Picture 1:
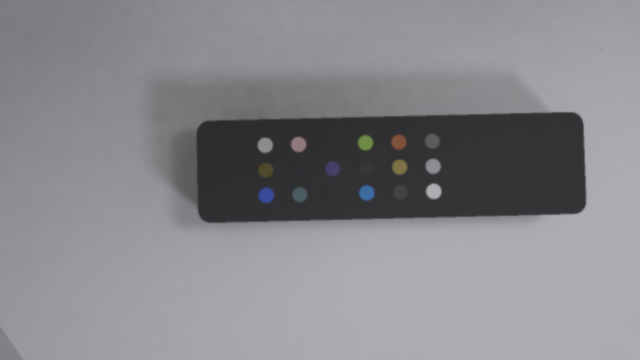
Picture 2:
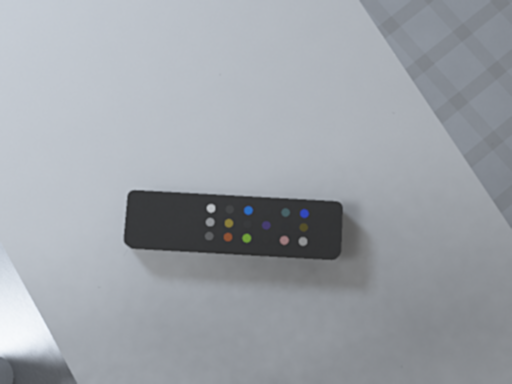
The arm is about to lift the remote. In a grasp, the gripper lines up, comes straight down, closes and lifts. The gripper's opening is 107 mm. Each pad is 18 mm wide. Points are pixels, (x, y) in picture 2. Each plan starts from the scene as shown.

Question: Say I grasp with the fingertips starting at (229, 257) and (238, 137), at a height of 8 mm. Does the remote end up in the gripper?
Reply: Yes

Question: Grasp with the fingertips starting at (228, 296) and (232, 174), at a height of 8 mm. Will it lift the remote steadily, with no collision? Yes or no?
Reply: Yes

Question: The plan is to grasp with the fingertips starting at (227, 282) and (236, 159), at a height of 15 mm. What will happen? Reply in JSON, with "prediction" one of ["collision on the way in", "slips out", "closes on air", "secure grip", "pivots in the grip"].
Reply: {"prediction": "secure grip"}

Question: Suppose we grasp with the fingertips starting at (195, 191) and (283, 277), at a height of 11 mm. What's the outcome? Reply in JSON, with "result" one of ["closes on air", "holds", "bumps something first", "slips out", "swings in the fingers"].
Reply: {"result": "bumps something first"}

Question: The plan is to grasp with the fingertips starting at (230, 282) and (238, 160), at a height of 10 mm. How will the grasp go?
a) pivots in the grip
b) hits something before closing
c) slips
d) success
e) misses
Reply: d

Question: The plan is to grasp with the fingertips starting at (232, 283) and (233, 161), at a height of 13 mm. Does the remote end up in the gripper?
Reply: Yes

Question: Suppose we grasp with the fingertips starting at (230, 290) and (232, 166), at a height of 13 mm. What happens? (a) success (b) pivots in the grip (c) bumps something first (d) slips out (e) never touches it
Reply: a
